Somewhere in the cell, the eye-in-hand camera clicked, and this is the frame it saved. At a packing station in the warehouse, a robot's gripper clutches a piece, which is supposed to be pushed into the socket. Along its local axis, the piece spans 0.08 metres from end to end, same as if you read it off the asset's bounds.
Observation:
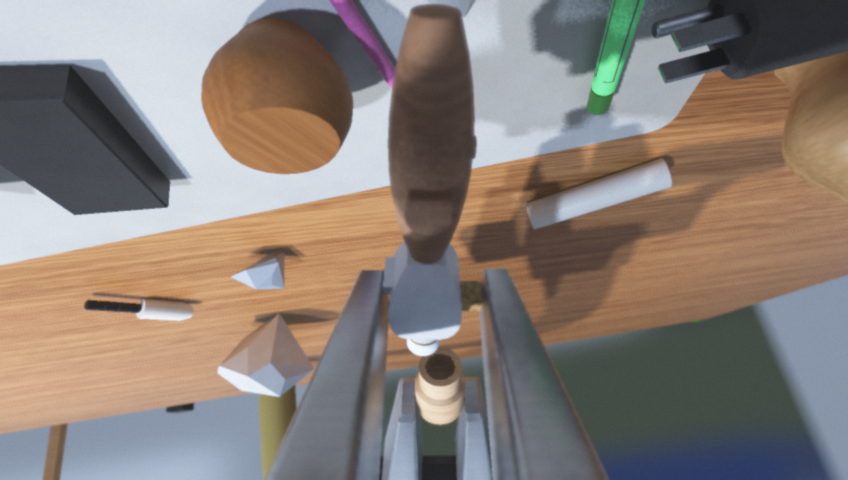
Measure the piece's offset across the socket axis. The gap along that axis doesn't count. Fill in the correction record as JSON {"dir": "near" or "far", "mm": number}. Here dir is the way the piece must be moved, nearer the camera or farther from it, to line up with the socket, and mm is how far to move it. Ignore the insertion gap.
{"dir": "far", "mm": 4.4}

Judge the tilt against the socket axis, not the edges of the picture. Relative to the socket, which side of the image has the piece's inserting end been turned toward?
Left

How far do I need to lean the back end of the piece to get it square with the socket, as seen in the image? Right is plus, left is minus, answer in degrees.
-3°
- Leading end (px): [423, 342]
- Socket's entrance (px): [440, 366]
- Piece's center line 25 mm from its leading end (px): [425, 279]
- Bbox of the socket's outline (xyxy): [425, 353, 454, 379]
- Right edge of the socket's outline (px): [454, 366]
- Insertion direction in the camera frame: [0.01, 0.72, 0.69]
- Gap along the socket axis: 20.1 mm
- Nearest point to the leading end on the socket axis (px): [440, 328]
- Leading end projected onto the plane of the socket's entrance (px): [424, 380]
